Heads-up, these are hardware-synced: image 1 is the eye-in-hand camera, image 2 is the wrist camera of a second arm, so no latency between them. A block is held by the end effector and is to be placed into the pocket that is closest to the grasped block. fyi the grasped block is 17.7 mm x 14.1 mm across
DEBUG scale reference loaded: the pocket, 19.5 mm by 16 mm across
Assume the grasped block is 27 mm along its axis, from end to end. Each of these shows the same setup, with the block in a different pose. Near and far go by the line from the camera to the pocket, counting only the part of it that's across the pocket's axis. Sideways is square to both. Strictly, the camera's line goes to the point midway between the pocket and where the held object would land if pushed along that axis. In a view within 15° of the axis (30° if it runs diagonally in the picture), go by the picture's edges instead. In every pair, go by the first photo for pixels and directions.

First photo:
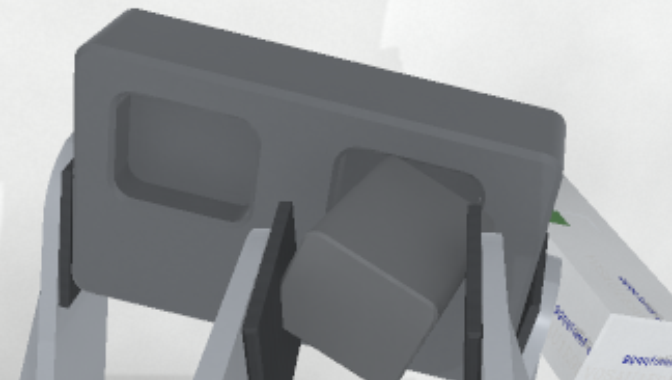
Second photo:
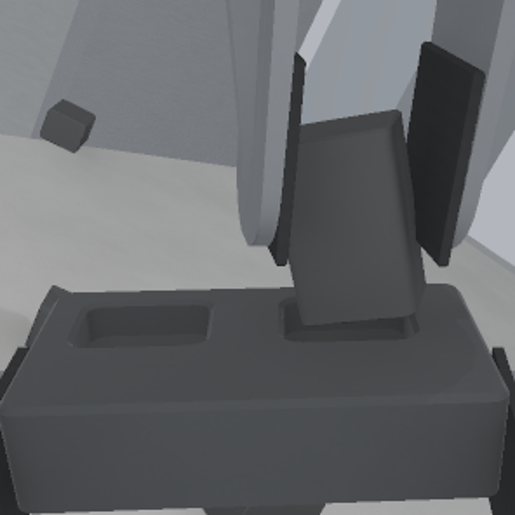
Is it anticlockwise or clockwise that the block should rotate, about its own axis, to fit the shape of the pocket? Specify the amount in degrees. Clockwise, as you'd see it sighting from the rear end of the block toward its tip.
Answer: anticlockwise, 15 deg

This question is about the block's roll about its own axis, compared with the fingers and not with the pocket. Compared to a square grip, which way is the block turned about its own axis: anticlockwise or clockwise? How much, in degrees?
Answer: clockwise, 27 deg

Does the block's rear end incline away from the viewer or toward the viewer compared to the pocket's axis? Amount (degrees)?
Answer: toward, 2 deg

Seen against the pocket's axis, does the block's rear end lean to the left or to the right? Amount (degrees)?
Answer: left, 11 deg

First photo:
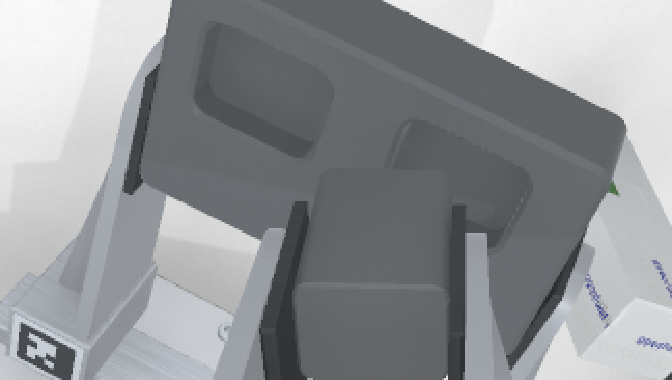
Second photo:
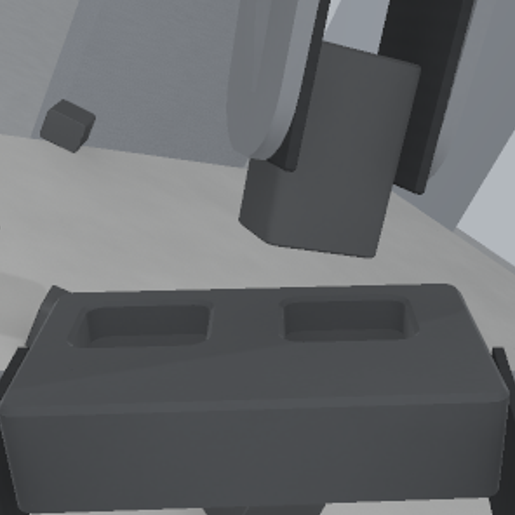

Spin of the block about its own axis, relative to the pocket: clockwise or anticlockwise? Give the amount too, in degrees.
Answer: anticlockwise, 20 deg

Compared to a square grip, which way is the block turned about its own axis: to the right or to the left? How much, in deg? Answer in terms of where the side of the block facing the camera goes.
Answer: 0 deg

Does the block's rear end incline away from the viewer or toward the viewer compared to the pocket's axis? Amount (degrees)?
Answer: toward, 9 deg

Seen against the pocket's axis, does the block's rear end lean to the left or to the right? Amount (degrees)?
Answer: right, 13 deg

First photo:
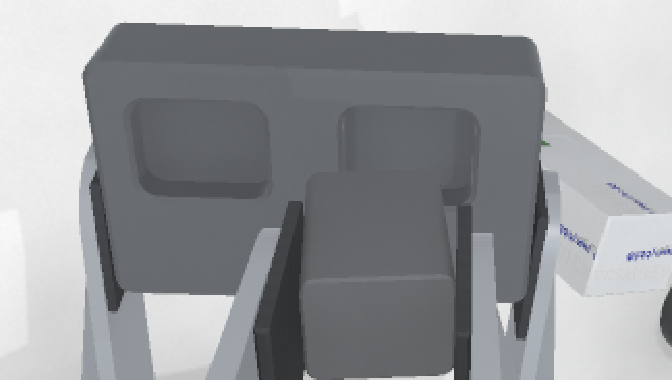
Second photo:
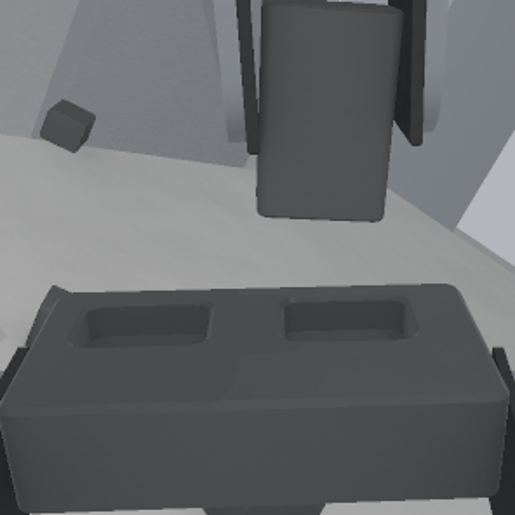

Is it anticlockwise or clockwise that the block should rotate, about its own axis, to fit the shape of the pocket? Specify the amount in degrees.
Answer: clockwise, 2 deg

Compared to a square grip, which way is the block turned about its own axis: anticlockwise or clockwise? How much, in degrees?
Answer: 0 deg

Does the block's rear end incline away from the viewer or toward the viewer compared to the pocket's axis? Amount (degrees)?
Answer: toward, 2 deg

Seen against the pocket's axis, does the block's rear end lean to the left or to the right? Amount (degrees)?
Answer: right, 4 deg

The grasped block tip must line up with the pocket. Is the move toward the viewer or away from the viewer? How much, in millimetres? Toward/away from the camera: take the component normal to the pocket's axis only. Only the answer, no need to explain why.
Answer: away, 0.1 mm
